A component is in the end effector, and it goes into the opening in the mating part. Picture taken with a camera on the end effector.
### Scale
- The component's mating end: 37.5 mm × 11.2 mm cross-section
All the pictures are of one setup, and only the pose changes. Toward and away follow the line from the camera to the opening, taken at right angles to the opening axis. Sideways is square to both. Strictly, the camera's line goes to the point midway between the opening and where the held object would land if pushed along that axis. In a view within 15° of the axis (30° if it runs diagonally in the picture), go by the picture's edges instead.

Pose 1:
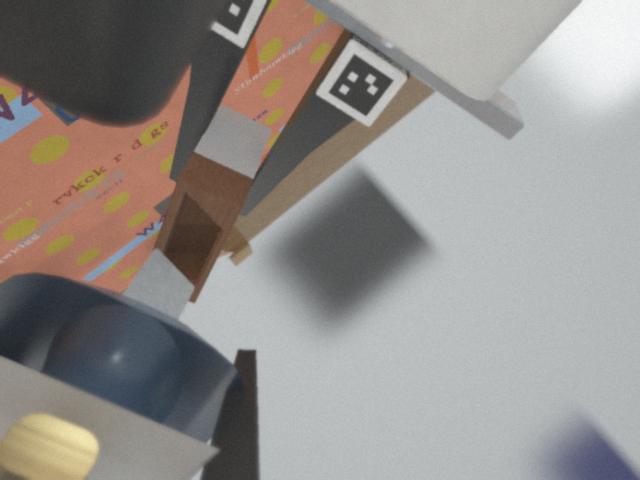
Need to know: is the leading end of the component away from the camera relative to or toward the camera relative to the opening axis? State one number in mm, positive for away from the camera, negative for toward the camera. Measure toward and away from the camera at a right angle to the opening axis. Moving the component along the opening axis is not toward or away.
-9.3
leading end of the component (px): (160, 303)
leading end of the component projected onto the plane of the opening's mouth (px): (194, 229)
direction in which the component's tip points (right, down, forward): [0.18, -0.63, 0.75]

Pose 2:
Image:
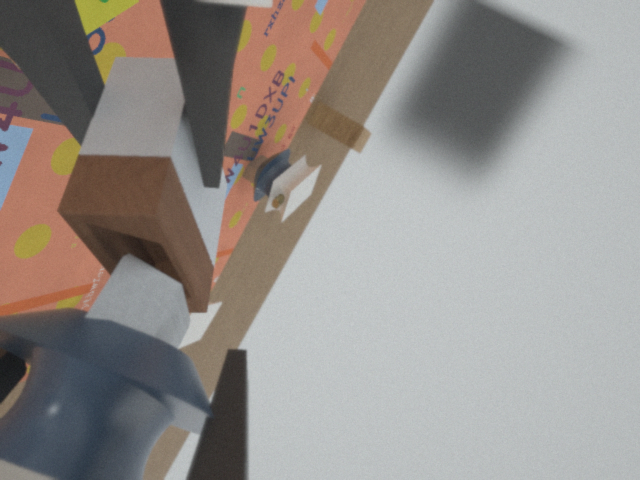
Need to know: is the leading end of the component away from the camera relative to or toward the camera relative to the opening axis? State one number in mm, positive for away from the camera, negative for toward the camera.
3.2
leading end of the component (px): (165, 295)
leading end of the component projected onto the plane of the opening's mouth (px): (168, 282)
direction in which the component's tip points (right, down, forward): [0.31, -0.81, 0.50]

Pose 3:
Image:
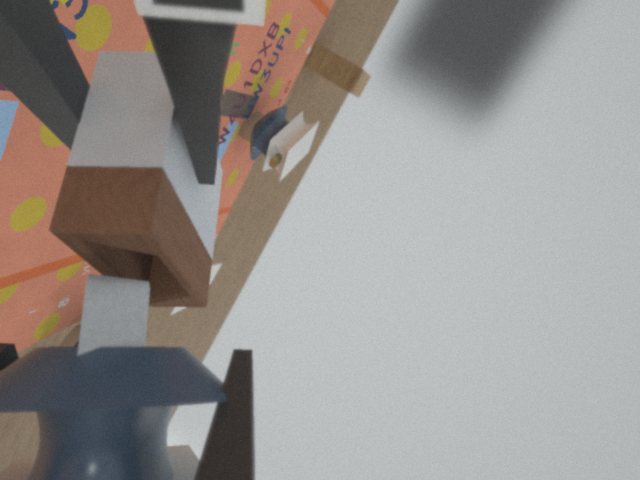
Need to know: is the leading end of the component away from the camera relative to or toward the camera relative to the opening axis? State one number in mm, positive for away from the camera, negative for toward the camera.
1.8
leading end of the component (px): (121, 288)
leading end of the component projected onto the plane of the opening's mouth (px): (123, 277)
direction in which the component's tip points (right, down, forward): [-0.01, -0.97, 0.25]

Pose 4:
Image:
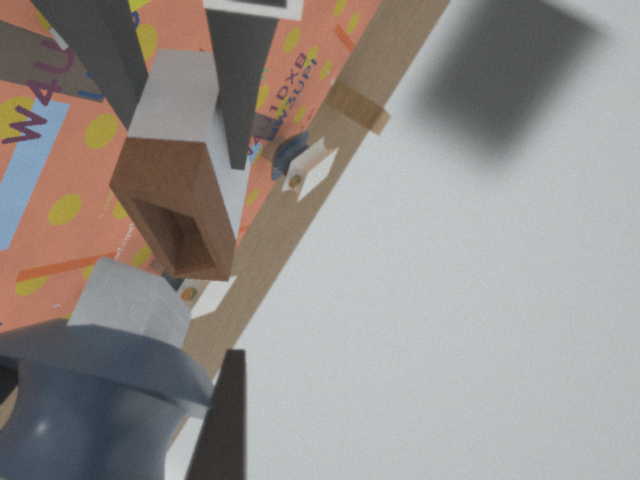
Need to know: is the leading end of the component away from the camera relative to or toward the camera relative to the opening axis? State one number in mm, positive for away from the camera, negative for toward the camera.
-5.6
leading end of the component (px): (157, 292)
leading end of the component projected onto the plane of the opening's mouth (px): (173, 231)
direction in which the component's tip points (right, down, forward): [0.21, -0.87, 0.44]

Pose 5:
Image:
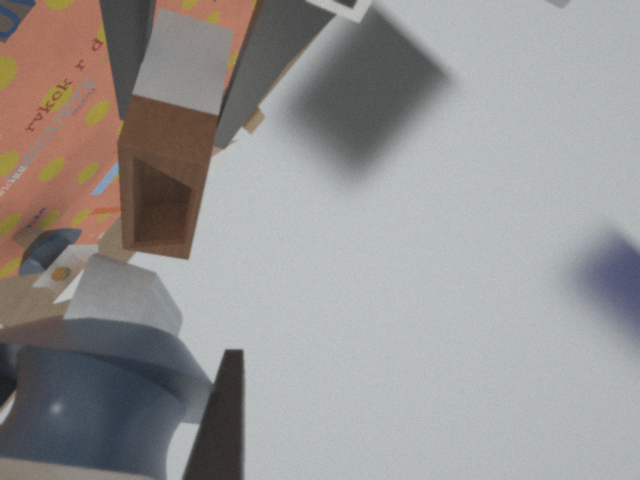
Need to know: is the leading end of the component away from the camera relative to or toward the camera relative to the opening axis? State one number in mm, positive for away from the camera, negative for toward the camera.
3.6
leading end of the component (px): (148, 293)
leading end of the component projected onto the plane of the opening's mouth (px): (164, 222)
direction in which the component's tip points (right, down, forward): [0.11, -0.85, 0.52]

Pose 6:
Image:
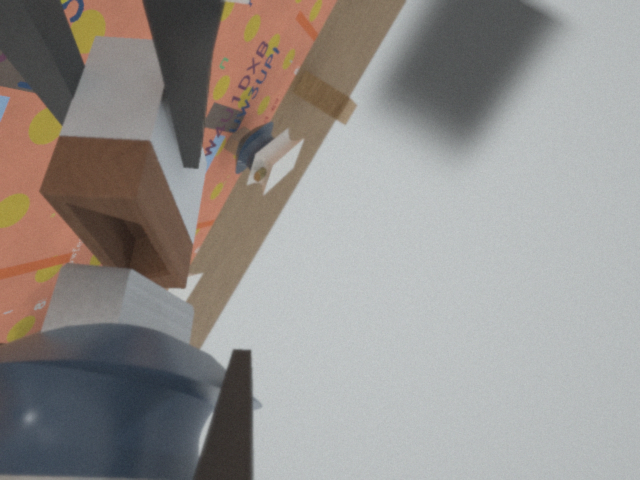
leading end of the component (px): (145, 291)
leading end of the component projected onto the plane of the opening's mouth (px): (152, 255)
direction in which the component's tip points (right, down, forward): [0.03, -0.89, 0.46]

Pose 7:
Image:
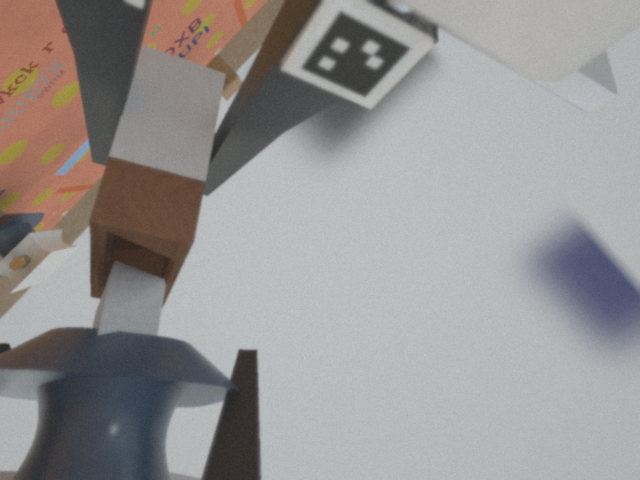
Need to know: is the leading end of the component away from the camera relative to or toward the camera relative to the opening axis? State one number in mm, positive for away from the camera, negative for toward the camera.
3.5
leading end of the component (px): (130, 290)
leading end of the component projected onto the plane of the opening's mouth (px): (133, 279)
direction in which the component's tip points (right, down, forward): [0.02, -0.91, 0.42]

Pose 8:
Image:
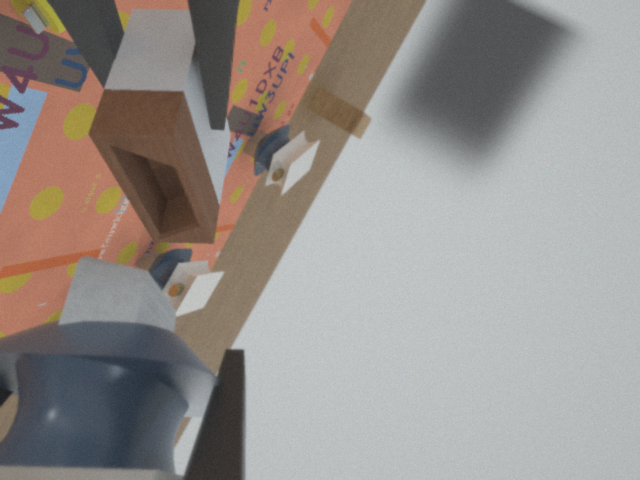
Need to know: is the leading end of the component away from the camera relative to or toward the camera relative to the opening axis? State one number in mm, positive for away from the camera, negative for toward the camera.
0.0
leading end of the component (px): (139, 291)
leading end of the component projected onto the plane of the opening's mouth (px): (161, 199)
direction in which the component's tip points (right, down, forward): [0.02, -0.87, 0.49]
